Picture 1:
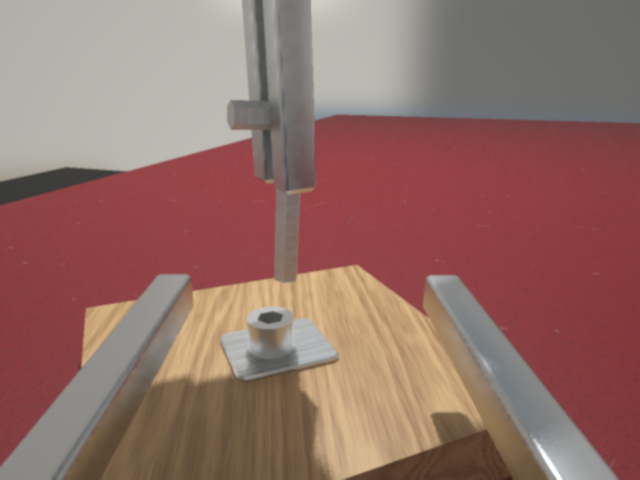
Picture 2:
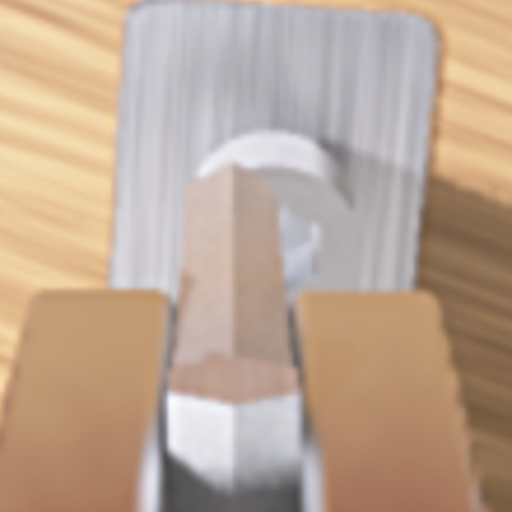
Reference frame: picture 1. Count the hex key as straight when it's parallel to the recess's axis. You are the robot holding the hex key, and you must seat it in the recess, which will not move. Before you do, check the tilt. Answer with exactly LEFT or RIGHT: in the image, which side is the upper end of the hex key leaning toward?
RIGHT

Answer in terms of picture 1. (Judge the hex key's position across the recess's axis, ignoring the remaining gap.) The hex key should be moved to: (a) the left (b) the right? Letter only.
a

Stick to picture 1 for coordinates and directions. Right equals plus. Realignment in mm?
-6.0 mm

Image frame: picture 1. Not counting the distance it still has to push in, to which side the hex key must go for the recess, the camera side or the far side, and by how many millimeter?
To the camera side, 6.8 mm.

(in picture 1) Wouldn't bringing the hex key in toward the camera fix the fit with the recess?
Yes

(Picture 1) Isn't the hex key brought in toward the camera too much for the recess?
No
